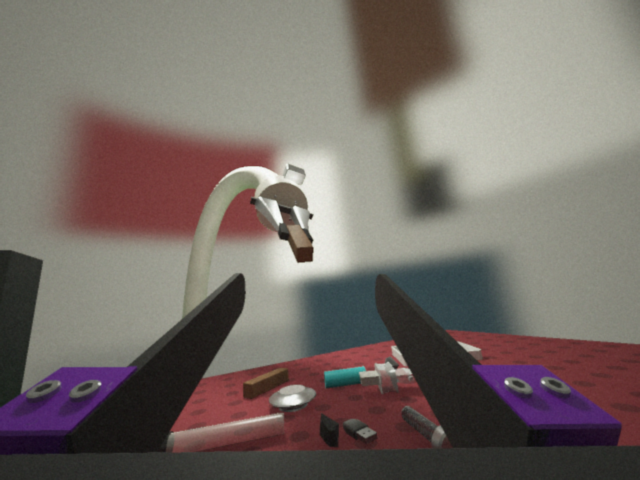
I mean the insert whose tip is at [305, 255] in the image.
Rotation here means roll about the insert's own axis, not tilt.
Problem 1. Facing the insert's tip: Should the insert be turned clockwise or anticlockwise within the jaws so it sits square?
Clockwise
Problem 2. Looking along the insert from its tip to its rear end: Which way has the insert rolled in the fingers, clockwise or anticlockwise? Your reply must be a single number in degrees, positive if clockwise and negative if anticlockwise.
-17
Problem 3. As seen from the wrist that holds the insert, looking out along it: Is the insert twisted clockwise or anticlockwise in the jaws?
Clockwise
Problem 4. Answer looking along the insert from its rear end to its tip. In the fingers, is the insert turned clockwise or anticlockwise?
Clockwise
